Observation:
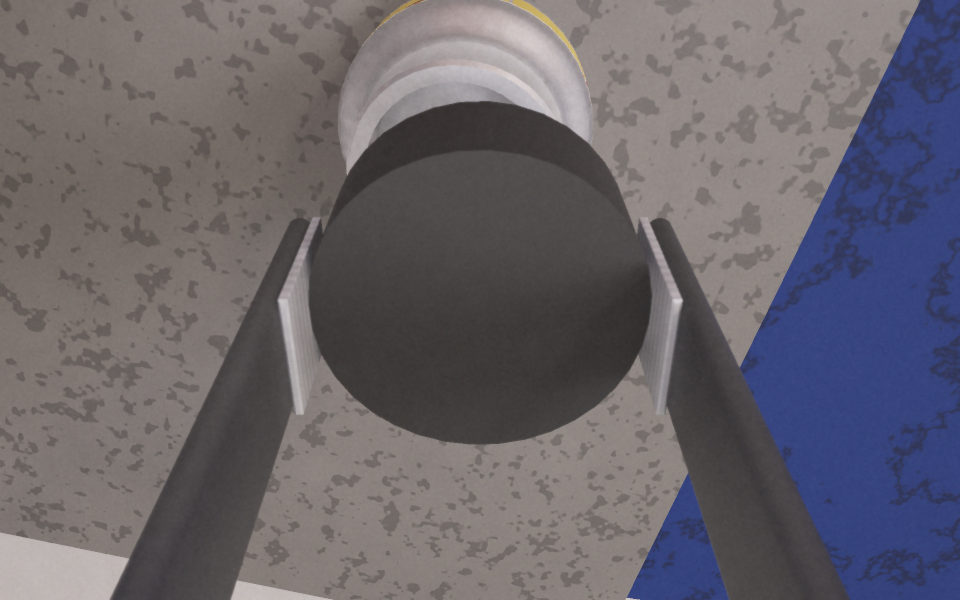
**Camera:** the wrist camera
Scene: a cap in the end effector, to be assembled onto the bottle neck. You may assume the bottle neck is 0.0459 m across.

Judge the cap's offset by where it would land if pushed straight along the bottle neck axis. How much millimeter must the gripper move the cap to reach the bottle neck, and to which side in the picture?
6.3 mm to the left

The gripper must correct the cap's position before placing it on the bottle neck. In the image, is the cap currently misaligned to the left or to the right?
To the right

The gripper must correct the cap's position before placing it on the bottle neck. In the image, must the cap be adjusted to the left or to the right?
To the left

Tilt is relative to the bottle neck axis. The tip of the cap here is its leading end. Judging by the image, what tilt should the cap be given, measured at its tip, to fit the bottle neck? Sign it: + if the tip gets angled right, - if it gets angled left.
3°

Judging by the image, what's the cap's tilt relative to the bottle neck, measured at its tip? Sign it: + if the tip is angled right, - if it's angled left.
-3°

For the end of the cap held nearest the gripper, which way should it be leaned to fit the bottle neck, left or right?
left

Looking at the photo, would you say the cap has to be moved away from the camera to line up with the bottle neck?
No

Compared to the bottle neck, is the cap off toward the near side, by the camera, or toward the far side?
Toward the far side, 0.7 mm.

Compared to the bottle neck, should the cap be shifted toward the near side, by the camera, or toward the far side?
Toward the near side, 0.7 mm.
